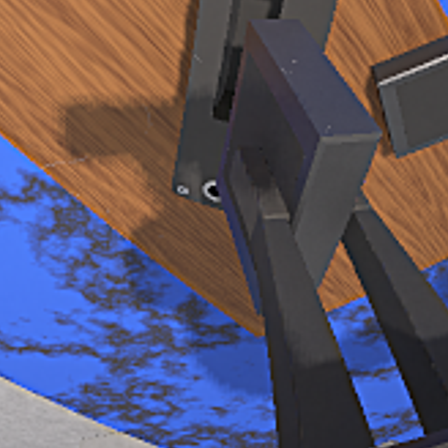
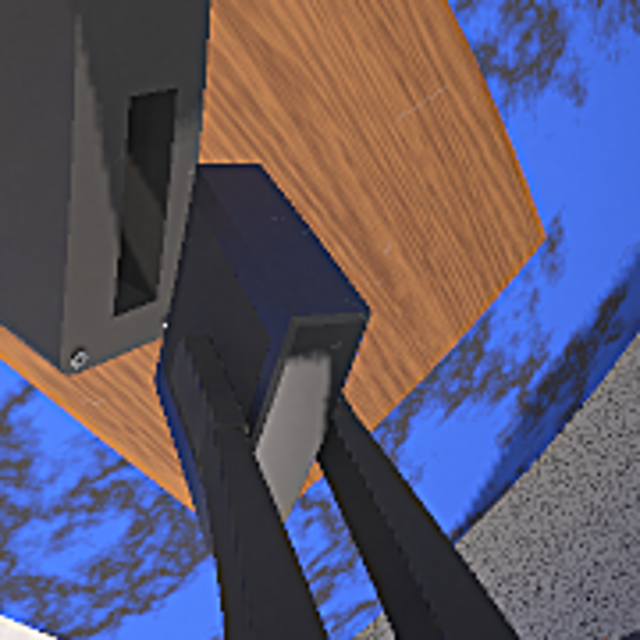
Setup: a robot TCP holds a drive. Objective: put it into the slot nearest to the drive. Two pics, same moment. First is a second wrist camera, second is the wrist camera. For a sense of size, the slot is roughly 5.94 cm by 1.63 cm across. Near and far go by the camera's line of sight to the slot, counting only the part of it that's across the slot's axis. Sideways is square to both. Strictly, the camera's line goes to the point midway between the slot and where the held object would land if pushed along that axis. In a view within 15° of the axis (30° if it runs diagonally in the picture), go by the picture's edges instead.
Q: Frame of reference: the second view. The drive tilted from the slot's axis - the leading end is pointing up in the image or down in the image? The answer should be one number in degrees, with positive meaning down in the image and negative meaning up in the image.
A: -20
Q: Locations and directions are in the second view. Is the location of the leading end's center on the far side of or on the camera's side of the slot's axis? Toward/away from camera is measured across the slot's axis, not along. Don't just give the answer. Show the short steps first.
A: The second view: leading end at [204, 278], slot at [145, 206]
The first view: leading end at [254, 105], slot at [246, 58]
Let g be the gap along the axis, d the offset away from the second view's camera, and s the offset downward in the second view
s ≈ 8.9 mm
In the second view it looks 19.0 mm out along the axis: 0.76 g + 0.65 d - 0.02 s = 19.0
In the first view it looks 7.8 mm across the axis (right is positive): -0.93 d + 0.38 s = 7.8
Solving: g = 29.3 mm, d = -4.8 mm
Final answer: camera's side
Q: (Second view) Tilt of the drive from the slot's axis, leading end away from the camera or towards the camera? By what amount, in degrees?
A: away, 22°
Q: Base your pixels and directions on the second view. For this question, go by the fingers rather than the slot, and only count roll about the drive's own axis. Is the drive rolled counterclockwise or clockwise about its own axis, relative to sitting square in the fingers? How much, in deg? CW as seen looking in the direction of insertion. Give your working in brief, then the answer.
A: Across its leading end, its midline runs from [177, 279] to [229, 277]
Square in the fingers, that would run from [177, 279] to [229, 277]
So it's rolled about 0°
Final answer: 0°
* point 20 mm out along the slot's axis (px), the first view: [231, 92]
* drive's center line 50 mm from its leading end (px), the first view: [312, 227]
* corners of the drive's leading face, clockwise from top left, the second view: [198, 166], [254, 166], [206, 372], [157, 374]
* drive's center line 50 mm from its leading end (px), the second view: [280, 437]
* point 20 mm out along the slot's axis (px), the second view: [203, 234]
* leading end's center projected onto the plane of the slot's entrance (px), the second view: [118, 233]
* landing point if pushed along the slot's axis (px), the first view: [274, 52]
